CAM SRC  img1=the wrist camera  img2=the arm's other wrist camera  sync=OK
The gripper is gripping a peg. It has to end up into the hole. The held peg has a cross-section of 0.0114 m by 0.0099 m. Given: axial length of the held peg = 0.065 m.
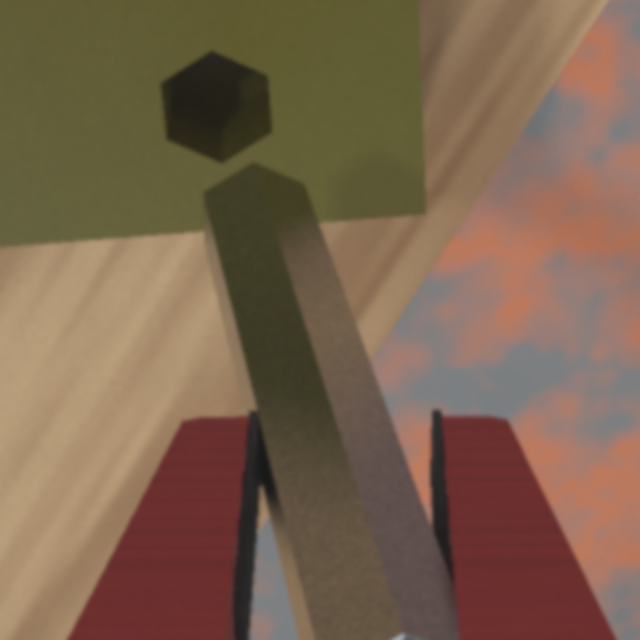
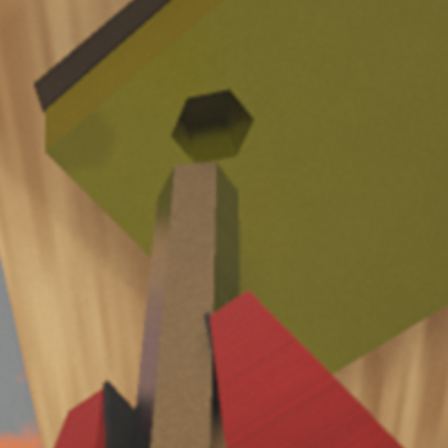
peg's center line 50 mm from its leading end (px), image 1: x=355, y=548
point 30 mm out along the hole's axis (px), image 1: x=213, y=231
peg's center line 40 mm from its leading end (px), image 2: x=188, y=383
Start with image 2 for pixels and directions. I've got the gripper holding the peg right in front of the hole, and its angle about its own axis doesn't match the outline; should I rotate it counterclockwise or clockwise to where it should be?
Rotate it 3° counterclockwise.
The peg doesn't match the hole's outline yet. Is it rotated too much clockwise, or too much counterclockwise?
It's rotated too much clockwise.
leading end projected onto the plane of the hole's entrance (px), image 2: x=182, y=128
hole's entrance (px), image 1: x=216, y=107
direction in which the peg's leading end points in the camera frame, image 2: [0.12, -0.69, 0.71]
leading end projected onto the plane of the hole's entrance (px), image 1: x=252, y=131
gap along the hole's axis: 20.5 mm
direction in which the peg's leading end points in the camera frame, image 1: [-0.23, -0.44, 0.87]
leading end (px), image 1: x=254, y=213
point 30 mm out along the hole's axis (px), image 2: x=241, y=228
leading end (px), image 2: x=197, y=193
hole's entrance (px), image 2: x=212, y=127
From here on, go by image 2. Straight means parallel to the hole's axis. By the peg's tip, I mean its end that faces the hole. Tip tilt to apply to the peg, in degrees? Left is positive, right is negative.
+8°
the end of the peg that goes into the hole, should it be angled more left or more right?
left
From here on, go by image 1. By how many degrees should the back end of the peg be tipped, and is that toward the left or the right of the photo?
8°, toward the left.
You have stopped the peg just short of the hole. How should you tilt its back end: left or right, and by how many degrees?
Left, 8°
